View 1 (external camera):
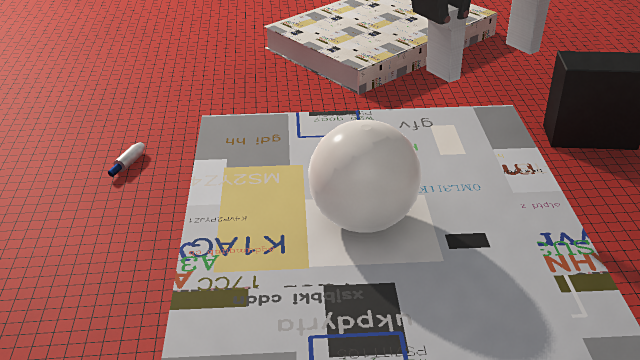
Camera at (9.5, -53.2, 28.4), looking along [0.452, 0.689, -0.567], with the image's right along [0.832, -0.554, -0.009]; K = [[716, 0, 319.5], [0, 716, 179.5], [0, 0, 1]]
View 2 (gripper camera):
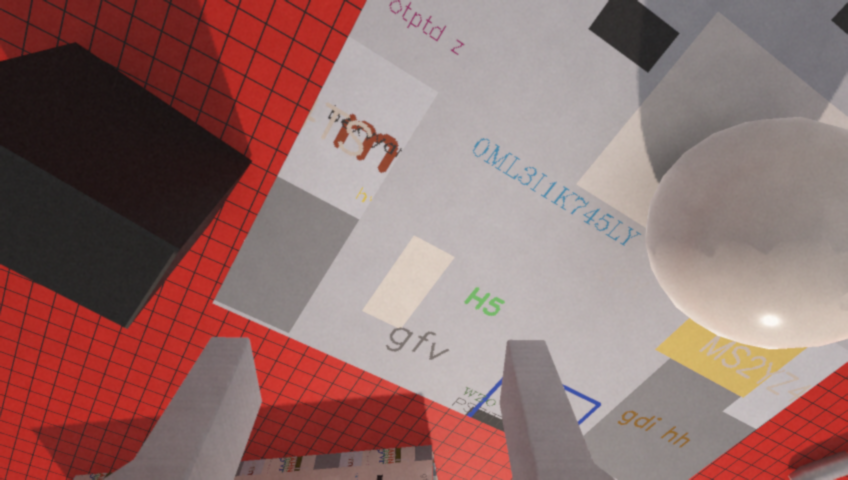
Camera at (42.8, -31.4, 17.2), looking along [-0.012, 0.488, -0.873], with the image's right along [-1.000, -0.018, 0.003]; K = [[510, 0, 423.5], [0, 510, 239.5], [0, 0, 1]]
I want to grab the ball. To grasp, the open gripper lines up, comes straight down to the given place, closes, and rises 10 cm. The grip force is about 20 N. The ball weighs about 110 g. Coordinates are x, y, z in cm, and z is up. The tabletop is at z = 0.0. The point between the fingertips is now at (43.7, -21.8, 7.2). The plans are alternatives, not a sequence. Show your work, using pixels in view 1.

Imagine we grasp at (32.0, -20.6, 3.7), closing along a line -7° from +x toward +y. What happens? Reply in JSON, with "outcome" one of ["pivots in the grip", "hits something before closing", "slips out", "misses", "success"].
Open fingertips: (288, 160) and (376, 136)
Their height above the table: 3.7 cm
Way in: clear.
The fingers overlap it by 2.4 cm from their tips.
They meet a corner or a slope.
That's too steep for friction to hold.
Answer: {"outcome": "slips out"}

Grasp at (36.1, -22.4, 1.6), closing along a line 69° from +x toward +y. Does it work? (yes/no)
Open fingertips: (384, 143) and (414, 195)
Their height above the table: 1.6 cm
Way in: a finger hits the ball at (401, 136).
Answer: no
